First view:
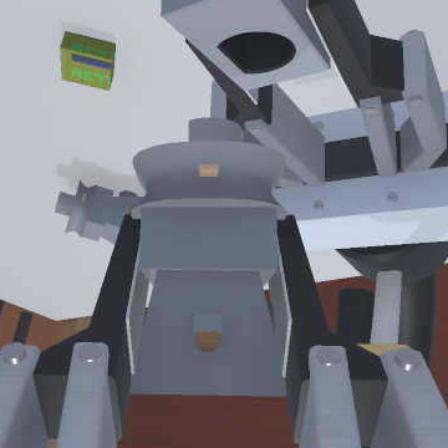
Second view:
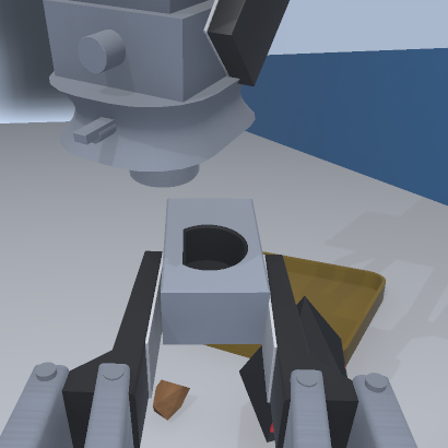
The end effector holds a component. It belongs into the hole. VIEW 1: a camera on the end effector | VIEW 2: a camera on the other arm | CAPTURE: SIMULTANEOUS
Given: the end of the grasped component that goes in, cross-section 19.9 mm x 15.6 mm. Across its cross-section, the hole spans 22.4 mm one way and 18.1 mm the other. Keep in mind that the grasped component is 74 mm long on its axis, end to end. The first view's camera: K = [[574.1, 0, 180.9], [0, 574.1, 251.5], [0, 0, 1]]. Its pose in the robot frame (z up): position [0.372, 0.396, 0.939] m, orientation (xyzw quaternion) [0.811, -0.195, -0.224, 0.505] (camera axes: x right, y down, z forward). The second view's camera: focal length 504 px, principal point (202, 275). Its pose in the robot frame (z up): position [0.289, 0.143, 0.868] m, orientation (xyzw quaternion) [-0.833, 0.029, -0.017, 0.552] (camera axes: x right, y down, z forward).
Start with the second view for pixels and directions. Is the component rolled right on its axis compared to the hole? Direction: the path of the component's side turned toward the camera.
No
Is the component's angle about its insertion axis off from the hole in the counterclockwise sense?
No.
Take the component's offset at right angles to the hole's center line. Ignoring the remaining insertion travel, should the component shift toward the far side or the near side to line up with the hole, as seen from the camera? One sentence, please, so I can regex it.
It should shift toward the near side.
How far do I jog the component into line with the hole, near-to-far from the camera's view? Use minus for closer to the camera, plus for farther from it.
-4.3 mm
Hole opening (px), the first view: (254, 54)
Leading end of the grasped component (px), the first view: (208, 130)
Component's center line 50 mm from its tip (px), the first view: (207, 301)
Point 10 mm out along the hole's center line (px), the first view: (254, 85)
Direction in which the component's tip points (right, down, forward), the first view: [0.01, -0.98, 0.18]
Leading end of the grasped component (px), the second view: (163, 171)
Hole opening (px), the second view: (208, 246)
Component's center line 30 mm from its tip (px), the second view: (159, 57)
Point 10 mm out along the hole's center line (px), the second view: (209, 217)
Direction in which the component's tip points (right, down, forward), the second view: [-0.02, 0.78, 0.62]
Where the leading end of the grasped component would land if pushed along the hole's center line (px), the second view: (166, 238)
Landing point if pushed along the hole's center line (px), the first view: (209, 59)
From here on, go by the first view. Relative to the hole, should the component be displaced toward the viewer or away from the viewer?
Toward the viewer
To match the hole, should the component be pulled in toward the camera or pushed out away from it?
Pulled in
